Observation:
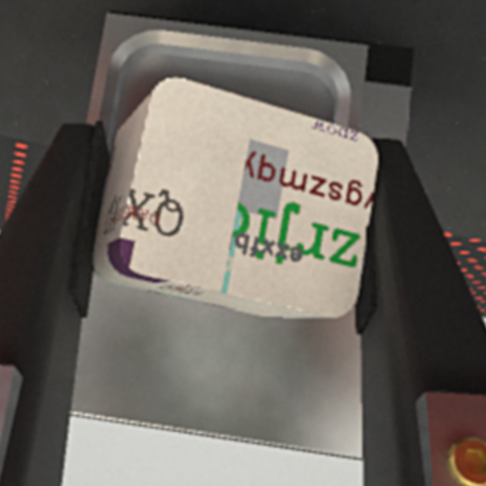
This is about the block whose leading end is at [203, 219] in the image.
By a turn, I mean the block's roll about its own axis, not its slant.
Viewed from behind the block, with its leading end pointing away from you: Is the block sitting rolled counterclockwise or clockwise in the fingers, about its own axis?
clockwise
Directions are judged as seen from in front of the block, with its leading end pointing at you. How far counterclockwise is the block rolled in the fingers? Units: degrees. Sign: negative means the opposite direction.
8.0
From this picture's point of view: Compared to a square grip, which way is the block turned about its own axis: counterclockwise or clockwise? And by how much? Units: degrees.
clockwise, 8.0°
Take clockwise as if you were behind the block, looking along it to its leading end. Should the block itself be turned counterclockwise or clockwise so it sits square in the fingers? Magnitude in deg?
counterclockwise, 8.0°
